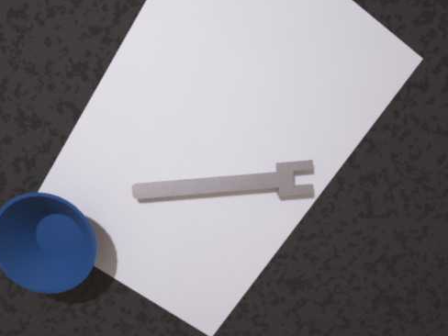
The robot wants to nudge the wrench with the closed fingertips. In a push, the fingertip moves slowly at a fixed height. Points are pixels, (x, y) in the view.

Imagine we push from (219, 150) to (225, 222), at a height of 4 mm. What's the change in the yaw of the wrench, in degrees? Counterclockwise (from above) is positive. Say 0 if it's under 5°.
21
